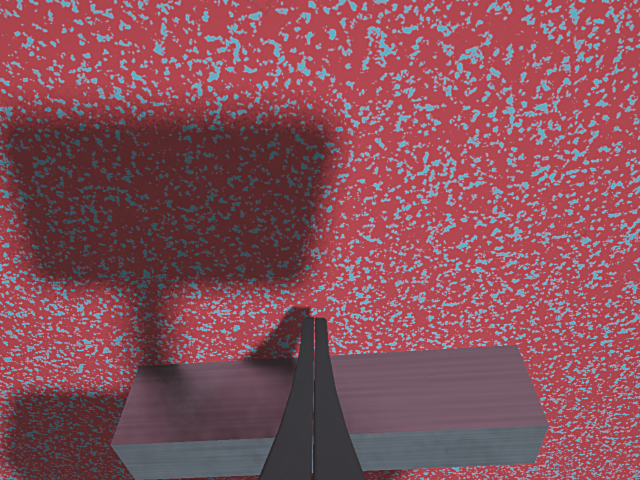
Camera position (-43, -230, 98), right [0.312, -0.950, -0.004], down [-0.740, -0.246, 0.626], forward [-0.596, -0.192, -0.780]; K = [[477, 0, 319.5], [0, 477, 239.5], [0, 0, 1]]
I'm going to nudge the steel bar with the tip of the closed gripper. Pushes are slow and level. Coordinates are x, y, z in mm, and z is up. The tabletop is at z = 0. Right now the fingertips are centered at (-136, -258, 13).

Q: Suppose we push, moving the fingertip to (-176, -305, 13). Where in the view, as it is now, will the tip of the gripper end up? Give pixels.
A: (412, 428)

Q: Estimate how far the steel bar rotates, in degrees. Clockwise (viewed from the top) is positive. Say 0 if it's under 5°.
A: 23

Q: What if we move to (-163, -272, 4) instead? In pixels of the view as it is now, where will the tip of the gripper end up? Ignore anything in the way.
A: (328, 365)

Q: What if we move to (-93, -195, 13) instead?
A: (65, 107)
